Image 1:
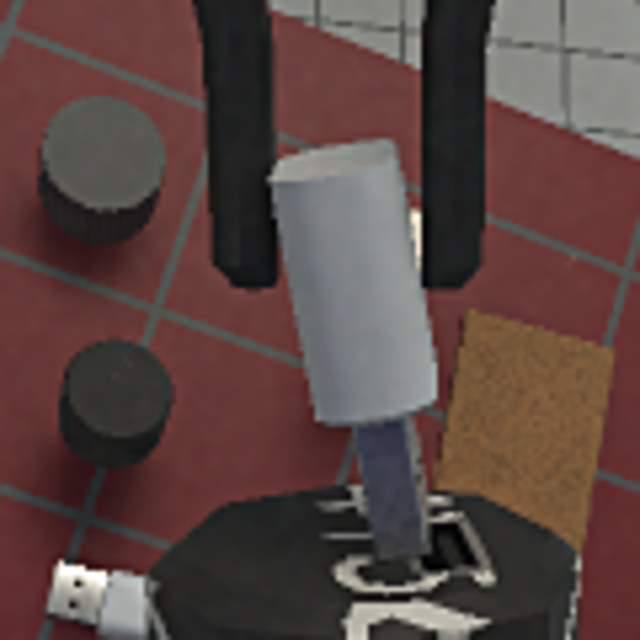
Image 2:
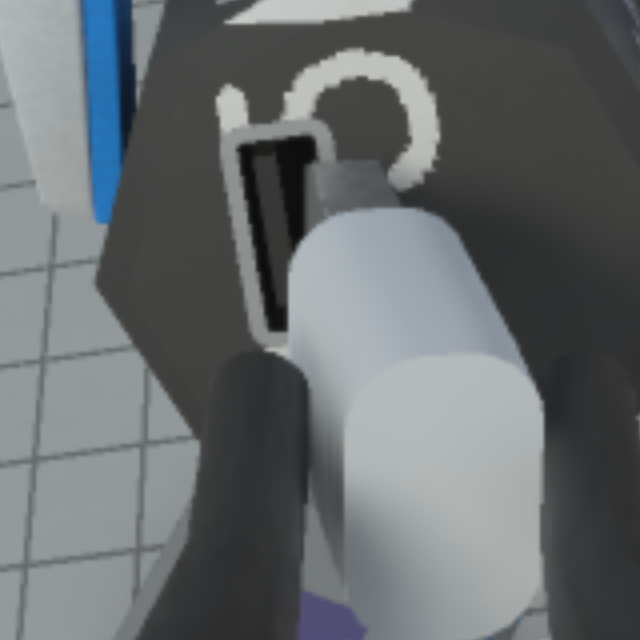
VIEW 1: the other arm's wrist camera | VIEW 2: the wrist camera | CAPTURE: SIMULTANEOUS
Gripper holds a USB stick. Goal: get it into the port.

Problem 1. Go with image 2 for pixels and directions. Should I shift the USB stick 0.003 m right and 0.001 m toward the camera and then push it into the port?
Not yet. That move goes the wrong way. Swing the USB stick's back end 10° left and 2° away from the camera, pivoting on its tip. Turn it 8° counterclockwise, as seen from its back end. Move the USB stick 0.003 m left and 0.001 m toward the camera. Then slide it straight in.
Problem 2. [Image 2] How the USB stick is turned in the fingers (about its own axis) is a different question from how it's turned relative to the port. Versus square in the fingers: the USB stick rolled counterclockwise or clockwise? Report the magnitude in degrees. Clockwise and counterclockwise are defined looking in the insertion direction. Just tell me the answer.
0°
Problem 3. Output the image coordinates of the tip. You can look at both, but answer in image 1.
x=404, y=535
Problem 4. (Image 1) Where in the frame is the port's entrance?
x=441, y=545
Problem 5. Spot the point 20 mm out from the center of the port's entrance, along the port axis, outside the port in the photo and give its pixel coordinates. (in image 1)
x=442, y=308
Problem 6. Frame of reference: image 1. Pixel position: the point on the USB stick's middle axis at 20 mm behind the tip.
x=360, y=302
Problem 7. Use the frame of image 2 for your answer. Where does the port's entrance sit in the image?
x=291, y=234
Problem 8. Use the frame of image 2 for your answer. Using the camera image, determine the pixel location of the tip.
x=343, y=255
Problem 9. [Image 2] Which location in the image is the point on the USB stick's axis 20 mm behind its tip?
x=402, y=399
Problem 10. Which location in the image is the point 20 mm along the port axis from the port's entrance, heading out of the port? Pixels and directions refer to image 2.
x=275, y=385
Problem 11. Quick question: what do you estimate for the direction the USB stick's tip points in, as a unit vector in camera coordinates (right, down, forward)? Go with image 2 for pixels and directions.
[-0.17, -0.22, 0.96]
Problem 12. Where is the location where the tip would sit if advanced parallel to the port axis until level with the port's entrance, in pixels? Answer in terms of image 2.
x=343, y=251
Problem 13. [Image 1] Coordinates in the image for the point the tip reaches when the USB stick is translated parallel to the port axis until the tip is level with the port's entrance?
x=404, y=541
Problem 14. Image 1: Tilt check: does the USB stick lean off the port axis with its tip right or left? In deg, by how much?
Right, 10°
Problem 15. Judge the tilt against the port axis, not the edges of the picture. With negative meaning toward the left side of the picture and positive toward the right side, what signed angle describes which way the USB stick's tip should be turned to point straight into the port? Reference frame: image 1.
-10°
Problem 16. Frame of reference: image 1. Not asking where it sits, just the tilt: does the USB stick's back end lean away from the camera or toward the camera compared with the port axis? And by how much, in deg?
Toward, 1°
